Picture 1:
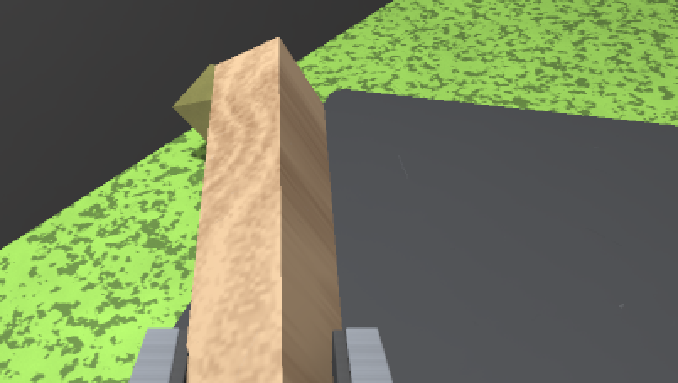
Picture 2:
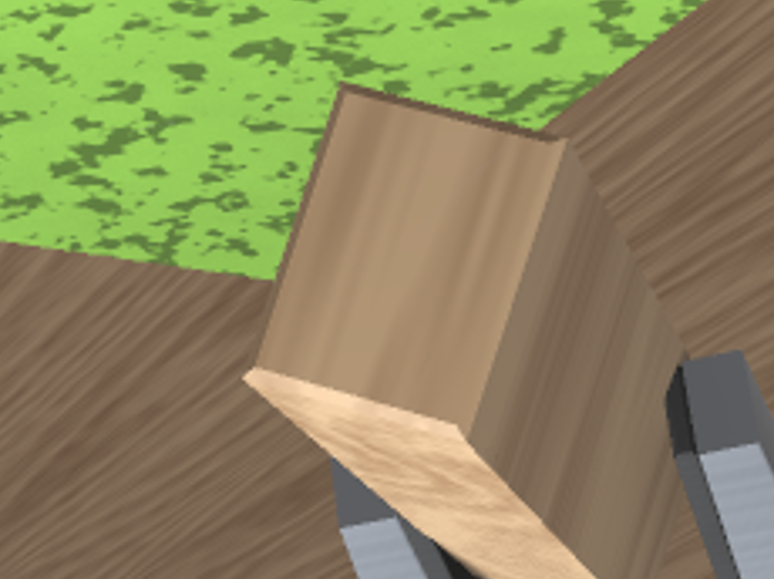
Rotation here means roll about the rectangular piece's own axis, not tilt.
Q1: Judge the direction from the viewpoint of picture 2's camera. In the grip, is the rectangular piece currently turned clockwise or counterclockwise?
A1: Clockwise
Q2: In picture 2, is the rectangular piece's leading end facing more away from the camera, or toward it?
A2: Toward
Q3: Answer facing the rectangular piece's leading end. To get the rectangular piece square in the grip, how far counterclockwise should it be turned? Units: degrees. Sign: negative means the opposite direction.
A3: 28
